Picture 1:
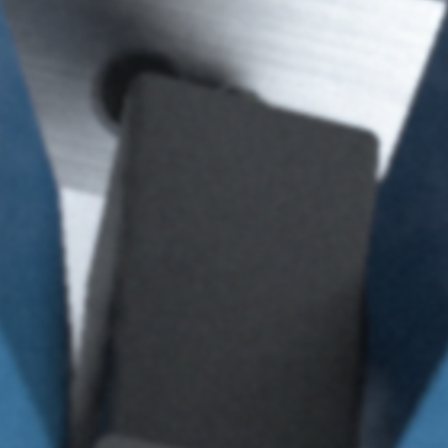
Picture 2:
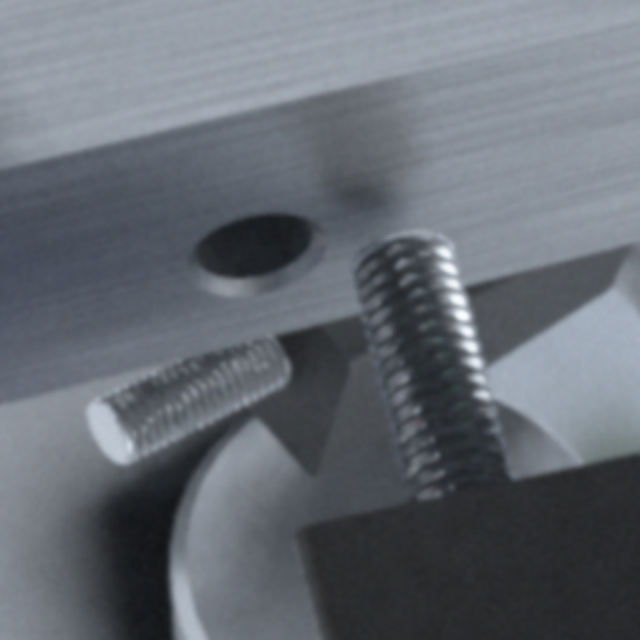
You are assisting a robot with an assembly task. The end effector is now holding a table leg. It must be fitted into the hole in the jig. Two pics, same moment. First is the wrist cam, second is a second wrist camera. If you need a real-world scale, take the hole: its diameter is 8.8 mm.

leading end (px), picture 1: [237, 120]
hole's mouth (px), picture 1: [140, 96]
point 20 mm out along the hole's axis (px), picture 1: [139, 173]
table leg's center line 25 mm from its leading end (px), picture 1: [228, 226]
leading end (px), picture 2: [402, 257]
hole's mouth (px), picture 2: [258, 256]
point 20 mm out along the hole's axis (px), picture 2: [330, 495]
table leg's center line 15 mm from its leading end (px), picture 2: [448, 442]
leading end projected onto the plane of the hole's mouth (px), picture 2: [387, 214]
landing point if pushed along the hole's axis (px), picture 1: [236, 106]

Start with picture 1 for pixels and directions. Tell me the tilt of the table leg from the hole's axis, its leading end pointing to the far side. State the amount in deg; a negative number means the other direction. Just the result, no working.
-1

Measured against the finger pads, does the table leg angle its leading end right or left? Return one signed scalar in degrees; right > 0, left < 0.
4

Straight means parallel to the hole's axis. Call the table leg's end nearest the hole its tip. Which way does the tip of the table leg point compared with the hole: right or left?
Right

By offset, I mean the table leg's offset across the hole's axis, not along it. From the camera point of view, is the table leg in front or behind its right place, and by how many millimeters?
Behind, 1 mm

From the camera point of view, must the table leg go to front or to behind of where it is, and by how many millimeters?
To front, 1 mm

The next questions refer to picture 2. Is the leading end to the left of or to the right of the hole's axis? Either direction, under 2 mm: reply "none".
right

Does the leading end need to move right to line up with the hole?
no

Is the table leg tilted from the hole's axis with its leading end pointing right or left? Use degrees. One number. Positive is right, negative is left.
4
